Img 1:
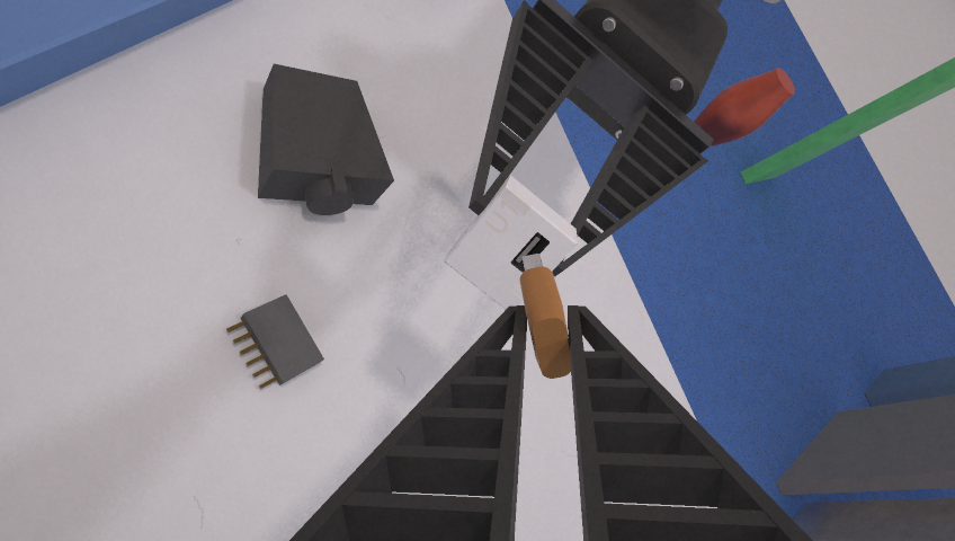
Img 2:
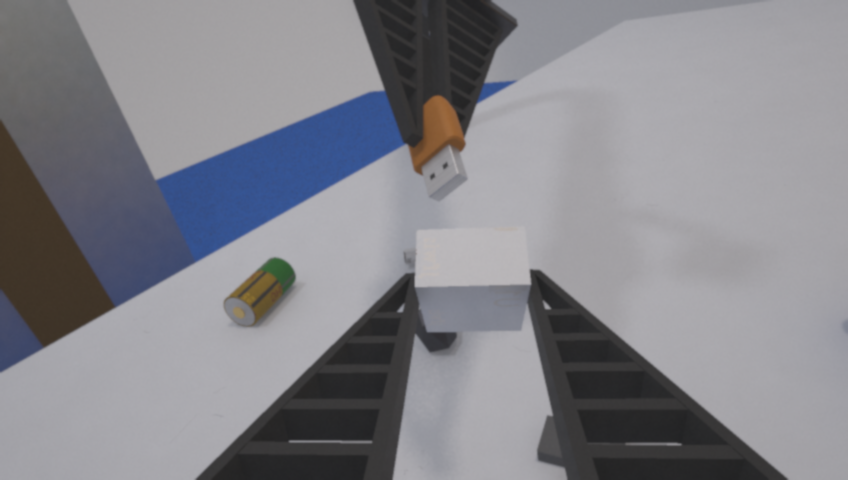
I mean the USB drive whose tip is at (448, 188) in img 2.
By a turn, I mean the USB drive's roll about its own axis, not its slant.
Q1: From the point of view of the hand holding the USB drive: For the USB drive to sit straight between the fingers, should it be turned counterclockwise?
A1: no
